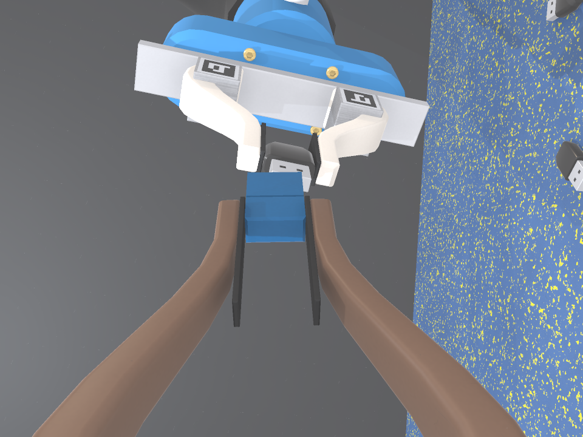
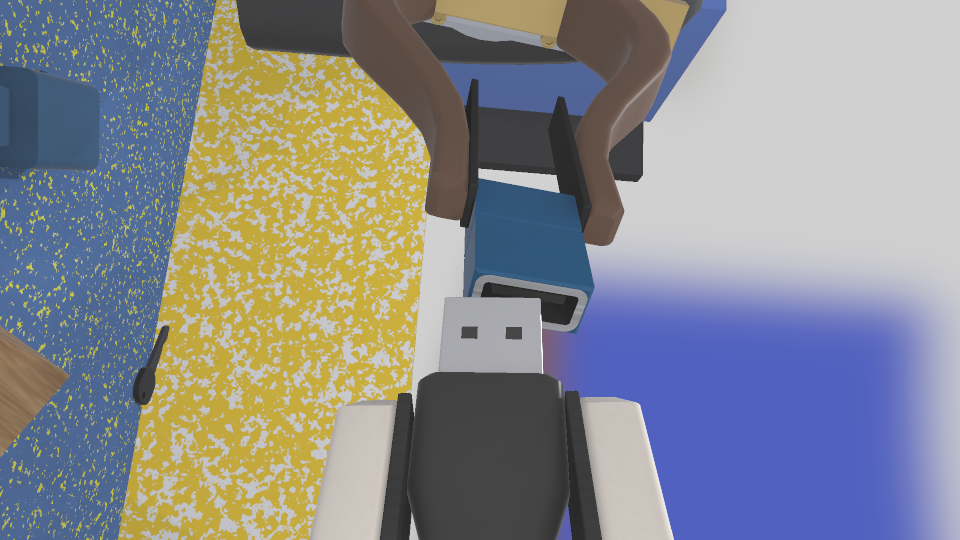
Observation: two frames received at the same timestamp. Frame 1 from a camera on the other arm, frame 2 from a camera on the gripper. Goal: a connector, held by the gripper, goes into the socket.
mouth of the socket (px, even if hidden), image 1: [274, 183]
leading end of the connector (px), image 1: [290, 181]
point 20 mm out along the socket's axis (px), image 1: [274, 151]
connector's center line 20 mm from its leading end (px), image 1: [288, 161]
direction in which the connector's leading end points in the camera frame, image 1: [0.04, 0.40, -0.92]
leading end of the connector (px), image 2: [492, 307]
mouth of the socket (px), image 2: [527, 304]
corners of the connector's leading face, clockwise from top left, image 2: [444, 295], [540, 296], [539, 318], [446, 317]
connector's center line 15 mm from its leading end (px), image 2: [490, 411]
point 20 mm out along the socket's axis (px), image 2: [538, 424]
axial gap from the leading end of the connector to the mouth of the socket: 1.5 mm
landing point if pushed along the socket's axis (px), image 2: [492, 300]
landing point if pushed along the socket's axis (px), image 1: [290, 184]
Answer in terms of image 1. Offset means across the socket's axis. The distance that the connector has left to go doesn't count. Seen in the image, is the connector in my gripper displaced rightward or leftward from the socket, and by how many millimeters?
Rightward, 4.6 mm
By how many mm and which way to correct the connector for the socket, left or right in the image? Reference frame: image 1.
4.6 mm left
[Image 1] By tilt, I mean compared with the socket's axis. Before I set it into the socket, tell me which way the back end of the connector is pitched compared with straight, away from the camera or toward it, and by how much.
Away from the camera by 11°
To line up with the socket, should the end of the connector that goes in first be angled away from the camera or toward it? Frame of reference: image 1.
away
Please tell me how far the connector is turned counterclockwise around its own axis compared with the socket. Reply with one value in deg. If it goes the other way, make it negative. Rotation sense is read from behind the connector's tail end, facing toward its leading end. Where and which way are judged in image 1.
13
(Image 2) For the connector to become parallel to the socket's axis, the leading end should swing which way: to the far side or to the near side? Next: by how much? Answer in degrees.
11 degrees to the far side
